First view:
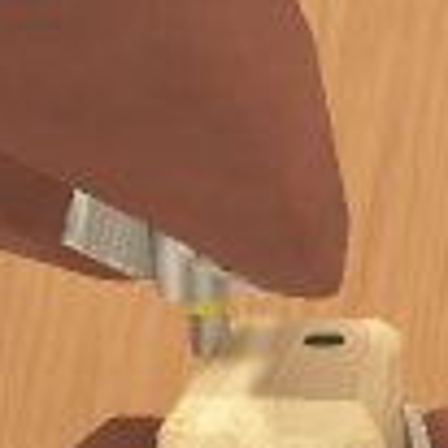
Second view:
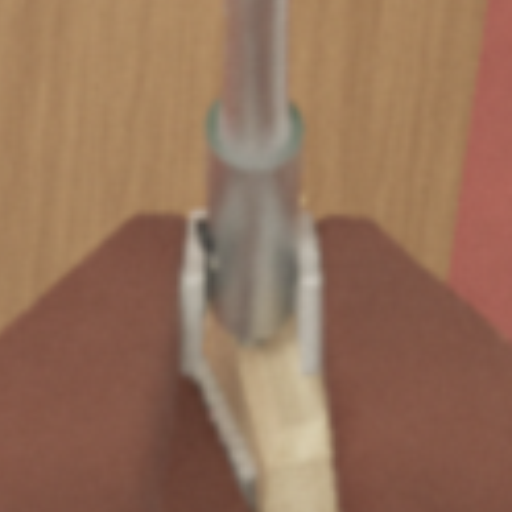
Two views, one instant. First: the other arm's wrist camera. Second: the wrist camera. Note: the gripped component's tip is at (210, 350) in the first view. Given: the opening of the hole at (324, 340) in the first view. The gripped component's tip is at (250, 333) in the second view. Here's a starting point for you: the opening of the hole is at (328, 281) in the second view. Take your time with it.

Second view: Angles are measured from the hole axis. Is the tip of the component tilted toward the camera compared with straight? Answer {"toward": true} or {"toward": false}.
{"toward": false}
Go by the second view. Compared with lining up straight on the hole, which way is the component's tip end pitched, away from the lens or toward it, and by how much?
Away from the lens, 8°
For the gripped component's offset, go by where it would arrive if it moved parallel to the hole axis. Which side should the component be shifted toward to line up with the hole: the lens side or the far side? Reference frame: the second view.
the far side
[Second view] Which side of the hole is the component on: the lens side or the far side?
the lens side
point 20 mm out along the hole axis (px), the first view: (318, 147)
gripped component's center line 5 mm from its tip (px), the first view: (206, 303)
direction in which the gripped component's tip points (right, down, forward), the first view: [0.09, 0.98, 0.16]
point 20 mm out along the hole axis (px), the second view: (335, 155)
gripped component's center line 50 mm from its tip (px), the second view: (256, 24)
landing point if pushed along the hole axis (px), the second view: (250, 335)
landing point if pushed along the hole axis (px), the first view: (211, 354)
